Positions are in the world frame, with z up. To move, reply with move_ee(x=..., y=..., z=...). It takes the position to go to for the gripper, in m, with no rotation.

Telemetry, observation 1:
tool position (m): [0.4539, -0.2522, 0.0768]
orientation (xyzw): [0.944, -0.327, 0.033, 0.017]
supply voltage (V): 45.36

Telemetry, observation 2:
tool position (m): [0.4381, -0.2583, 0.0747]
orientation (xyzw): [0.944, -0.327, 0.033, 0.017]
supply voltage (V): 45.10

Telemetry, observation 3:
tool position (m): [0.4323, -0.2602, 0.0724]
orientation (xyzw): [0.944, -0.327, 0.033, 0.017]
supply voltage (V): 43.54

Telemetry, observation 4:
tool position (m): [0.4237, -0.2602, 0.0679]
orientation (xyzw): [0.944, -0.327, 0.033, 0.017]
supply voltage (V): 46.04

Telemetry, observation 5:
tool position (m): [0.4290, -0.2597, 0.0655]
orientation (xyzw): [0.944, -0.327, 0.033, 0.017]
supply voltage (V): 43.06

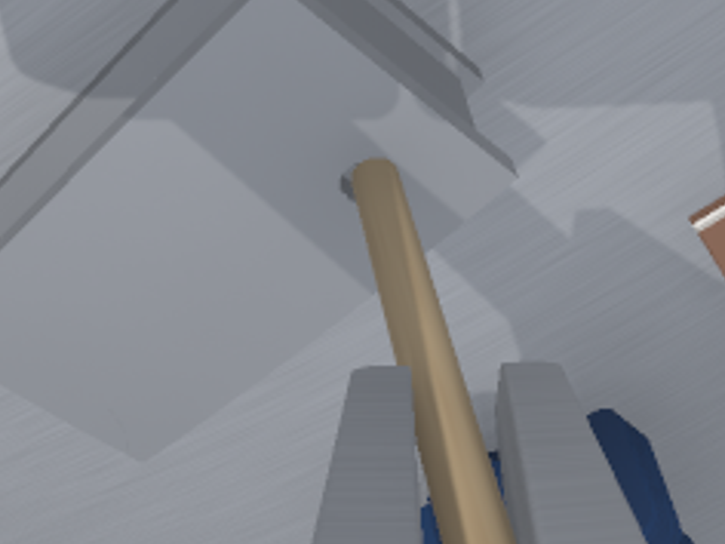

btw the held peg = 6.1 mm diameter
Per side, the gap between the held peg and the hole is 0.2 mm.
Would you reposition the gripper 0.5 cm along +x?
move_ee(x=0.4340, y=-0.2597, z=0.0655)

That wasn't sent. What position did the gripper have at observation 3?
[0.4323, -0.2602, 0.0724]

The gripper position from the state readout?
[0.4290, -0.2597, 0.0655]
